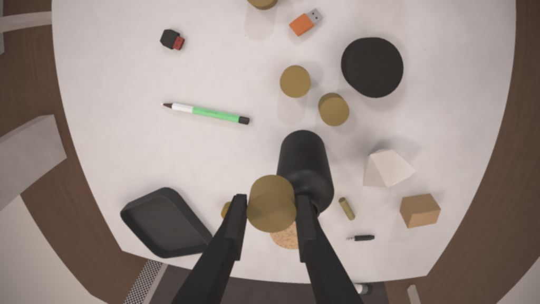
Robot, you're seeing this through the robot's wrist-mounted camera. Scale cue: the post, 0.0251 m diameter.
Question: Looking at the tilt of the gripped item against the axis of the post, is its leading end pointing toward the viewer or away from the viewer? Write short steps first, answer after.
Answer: Leading end at [271, 194]
20 mm back along its center line: [271, 211]
If it were straight, that would be at [268, 213]
The difference has a component of 2.6 px toward the viewer
At about 1.24 px/mm, that's 2.6 / 1.24 = 2.1 mm
Its rear end leans asin(2.1 / 20) = 6° that way, so its leading end points away from the viewer
Final answer: Away
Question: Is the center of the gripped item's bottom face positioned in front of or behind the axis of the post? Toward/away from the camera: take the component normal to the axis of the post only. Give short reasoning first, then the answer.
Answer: Leading end at [271, 194], post at [304, 211]
Gap along the axis ≈ 9.6 mm
Pushed straight on, it lands at [273, 185]
Its miss has a component of 24.2 px toward the viewer
Scale that way ≈ 1.07 px/mm
Offset = 24.2 / 1.07 = 22.6 mm
Final answer: In front
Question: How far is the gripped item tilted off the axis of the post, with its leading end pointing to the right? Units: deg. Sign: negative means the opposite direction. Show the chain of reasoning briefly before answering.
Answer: Leading end at [271, 194]
20 mm back along its center line: [271, 211]
If it were straight, that would be at [268, 213]
The difference has a component of 3.0 px to the right
At about 1.68 px/mm, that's 3.0 / 1.68 = 1.8 mm
Its rear end leans asin(1.8 / 20) = 5° that way, so its leading end points to the left
Final answer: -5
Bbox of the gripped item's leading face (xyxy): [250, 174, 293, 211]
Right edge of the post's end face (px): [319, 212]
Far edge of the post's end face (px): [302, 223]
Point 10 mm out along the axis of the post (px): [304, 221]
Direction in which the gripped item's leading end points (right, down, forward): [0.02, -0.35, 0.93]
